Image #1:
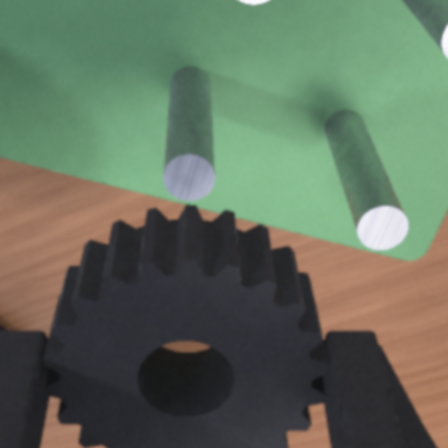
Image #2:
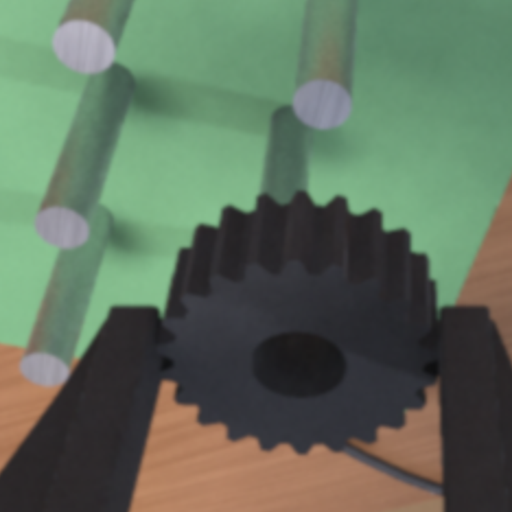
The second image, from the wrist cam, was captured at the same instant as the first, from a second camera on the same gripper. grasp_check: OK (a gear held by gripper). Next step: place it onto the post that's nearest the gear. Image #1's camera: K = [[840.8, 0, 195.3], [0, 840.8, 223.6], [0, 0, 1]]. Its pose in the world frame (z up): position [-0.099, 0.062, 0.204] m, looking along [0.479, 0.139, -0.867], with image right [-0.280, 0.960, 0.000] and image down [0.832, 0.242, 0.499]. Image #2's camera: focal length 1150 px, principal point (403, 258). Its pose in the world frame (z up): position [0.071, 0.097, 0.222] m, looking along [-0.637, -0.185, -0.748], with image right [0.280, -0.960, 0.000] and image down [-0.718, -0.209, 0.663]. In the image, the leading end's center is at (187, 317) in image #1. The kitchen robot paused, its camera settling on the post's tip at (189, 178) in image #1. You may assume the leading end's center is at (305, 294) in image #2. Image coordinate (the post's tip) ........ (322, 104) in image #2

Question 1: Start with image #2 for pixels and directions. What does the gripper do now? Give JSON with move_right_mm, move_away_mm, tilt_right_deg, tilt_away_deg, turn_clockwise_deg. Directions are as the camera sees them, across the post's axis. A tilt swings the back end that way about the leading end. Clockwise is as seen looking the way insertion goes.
{"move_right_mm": -0.1, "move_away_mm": -0.7, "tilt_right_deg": 0, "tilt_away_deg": 0, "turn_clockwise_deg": 0}
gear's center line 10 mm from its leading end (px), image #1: (186, 364)
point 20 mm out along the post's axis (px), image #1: (188, 234)
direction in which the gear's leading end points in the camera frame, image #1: [0.00, -0.50, 0.87]
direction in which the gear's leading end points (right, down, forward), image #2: [0.00, -0.66, 0.75]
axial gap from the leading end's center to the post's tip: 43 mm
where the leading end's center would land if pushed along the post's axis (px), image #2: (322, 108)
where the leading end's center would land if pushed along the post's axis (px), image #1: (189, 174)
